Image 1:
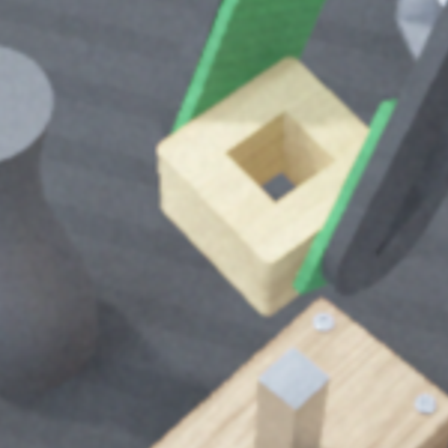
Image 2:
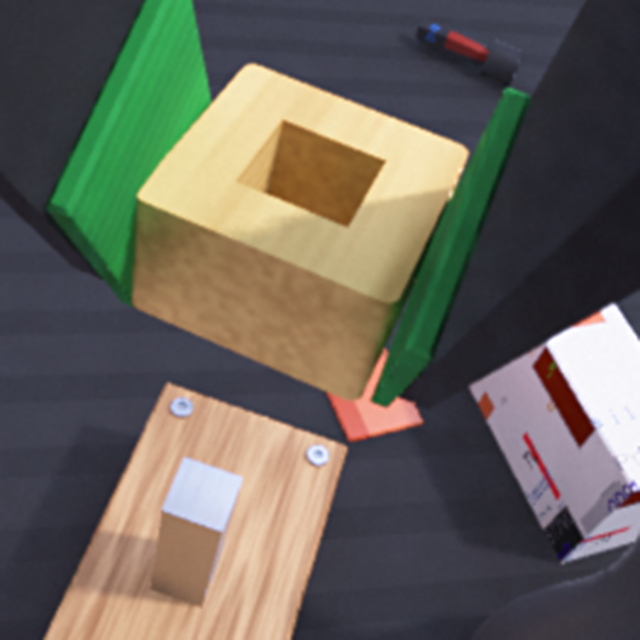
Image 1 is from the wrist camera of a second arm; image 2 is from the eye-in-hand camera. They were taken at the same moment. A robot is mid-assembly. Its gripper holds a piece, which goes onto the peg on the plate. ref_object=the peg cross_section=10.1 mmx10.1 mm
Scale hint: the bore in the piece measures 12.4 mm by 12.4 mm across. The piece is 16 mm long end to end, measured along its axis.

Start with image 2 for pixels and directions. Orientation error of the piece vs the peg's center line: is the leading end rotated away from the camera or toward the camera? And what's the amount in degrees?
Toward, 3 deg

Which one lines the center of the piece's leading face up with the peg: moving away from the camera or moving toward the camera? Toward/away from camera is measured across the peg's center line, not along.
Toward

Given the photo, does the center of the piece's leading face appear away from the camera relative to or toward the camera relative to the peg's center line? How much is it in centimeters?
Away, 0.31 cm

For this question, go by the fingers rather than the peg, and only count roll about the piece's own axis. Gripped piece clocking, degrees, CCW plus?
-4°

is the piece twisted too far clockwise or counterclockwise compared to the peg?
clockwise

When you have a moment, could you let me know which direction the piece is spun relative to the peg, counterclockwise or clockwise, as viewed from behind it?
Clockwise

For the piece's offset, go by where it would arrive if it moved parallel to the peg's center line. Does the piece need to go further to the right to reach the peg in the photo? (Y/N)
N
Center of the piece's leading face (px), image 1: (277, 215)
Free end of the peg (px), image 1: (294, 377)
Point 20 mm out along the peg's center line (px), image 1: (299, 321)
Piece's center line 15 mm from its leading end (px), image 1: (279, 160)
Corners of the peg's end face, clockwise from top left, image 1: (257, 378), (292, 346), (330, 377), (295, 409)
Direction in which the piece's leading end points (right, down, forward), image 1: [0.03, 0.35, 0.94]
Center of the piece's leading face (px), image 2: (289, 276)
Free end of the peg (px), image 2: (203, 493)
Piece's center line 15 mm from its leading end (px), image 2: (312, 177)
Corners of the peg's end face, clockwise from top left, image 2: (184, 457), (242, 478), (222, 531), (161, 509)
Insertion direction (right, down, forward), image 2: [-0.18, 0.59, 0.78]
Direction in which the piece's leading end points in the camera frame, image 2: [-0.16, 0.64, 0.75]
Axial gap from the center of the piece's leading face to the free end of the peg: 5.12 cm
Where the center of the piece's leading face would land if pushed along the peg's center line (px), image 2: (233, 483)
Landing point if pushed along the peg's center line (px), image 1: (266, 377)
